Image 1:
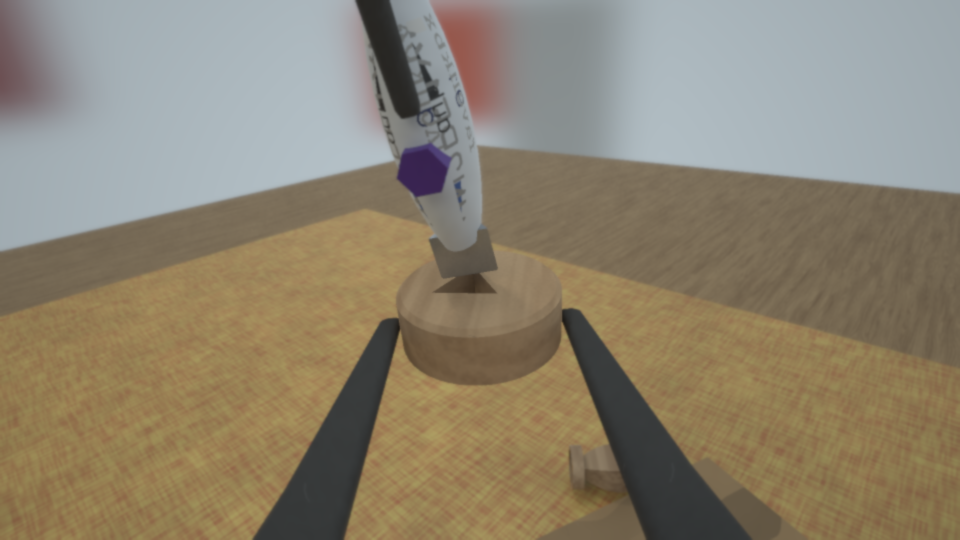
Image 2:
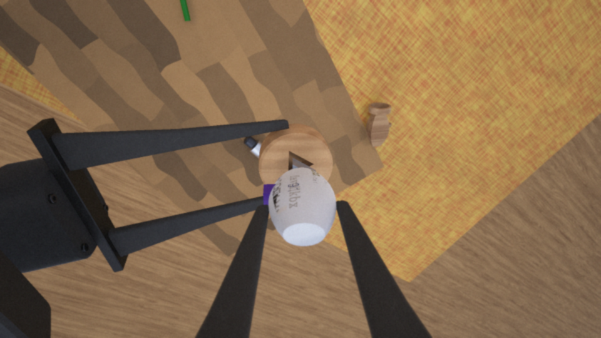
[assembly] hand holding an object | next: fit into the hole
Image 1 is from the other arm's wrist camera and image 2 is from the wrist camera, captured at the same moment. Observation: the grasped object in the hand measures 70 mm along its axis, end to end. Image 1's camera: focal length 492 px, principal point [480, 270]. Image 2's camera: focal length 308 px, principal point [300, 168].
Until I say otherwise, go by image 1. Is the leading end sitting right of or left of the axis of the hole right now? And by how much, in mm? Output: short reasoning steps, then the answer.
Leading end at [471, 265], hole at [467, 283]
Gap along the axis ≈ 4.6 mm
Pushed straight in, it lands at [472, 280]
Its miss has a component of 5.5 px right
Scale that way ≈ 3.66 px/mm
Offset = 5.5 / 3.66 = 1.5 mm
So: 1.5 mm right
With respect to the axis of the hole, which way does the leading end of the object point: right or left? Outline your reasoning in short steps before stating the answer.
Leading end at [471, 265]
50 mm back along its center line: [415, 76]
If it were straight, that would be at [455, 67]
The difference has a component of 40.3 px left
At about 4.54 px/mm, that's 40.3 / 4.54 = 8.9 mm
Its back end leans asin(8.9 / 50) = 10° that way, so its leading end points right
So: Right
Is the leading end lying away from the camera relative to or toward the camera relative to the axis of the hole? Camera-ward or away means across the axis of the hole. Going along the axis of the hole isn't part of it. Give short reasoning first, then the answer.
Image 1: leading end at [471, 265], hole at [467, 283]
Image 2: leading end at [300, 169], hole at [297, 164]
Let g be the gap along the axis, d the offset away from image 1's camera, and s the offset to the right in image 1
s ≈ 1.5 mm
In image 1 it looks 4.7 mm out along the axis: 0.87 g + 0.49 d = 4.7
In image 2 it looks 1.3 mm across the axis (right is positive): 1.0 d - 0.03 s = 1.3
Solving: g = 4.6 mm, d = 1.3 mm
So: Away
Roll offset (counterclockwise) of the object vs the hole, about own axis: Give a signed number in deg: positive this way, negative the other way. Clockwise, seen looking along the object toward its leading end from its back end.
3
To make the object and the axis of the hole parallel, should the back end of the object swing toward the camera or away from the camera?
Away
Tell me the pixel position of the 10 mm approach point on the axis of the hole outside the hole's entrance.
[464, 250]
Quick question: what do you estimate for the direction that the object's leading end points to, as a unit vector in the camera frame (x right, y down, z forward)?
[0.24, 0.82, 0.52]
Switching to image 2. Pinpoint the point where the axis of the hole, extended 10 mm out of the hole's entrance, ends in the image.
[298, 172]
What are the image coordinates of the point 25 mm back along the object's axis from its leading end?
[301, 186]
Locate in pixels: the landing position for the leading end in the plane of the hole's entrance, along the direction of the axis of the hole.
[299, 166]
